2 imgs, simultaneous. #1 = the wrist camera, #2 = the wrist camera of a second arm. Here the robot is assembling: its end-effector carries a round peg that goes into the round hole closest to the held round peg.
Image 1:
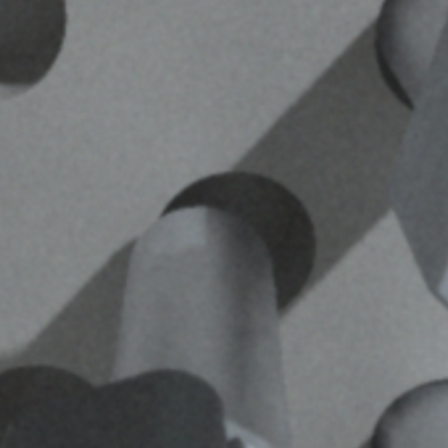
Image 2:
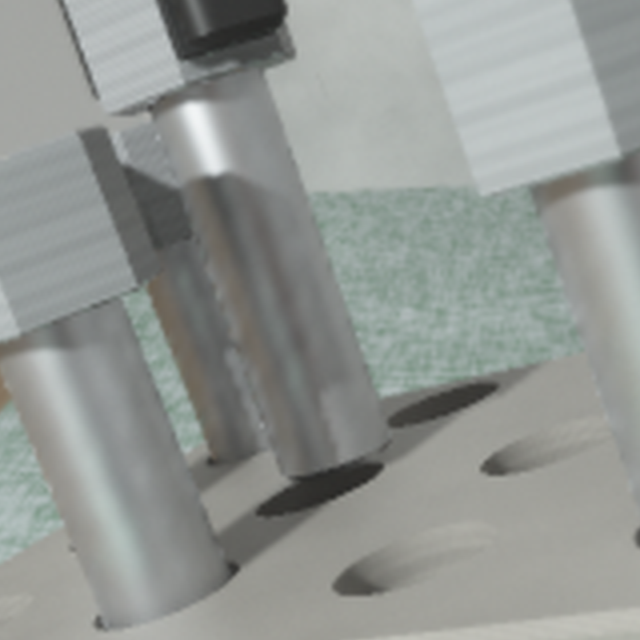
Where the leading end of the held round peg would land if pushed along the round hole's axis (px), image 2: x=344, y=476
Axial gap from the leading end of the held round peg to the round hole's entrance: 2 mm
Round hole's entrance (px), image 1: x=234, y=250
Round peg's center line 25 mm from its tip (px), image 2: x=285, y=311
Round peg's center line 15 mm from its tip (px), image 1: x=199, y=326
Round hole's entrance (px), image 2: x=320, y=488
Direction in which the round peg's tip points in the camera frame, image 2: [0.32, 0.93, 0.16]
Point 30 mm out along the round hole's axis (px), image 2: x=250, y=305
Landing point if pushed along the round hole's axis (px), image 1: x=200, y=262

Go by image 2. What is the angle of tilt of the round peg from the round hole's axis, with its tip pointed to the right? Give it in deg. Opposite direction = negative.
-1

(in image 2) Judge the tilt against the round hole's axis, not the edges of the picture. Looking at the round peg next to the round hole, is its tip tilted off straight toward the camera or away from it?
Its tip is tilted off toward the camera.

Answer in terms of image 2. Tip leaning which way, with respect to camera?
Toward the camera.
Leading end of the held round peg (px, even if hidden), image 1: x=200, y=269

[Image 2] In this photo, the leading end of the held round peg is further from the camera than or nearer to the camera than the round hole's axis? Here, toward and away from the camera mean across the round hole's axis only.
Further

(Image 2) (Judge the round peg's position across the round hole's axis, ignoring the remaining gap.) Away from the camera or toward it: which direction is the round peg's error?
Away from the camera.
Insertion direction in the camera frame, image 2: [0.33, 0.92, 0.19]
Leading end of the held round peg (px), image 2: x=339, y=464
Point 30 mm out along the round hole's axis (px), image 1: x=244, y=363
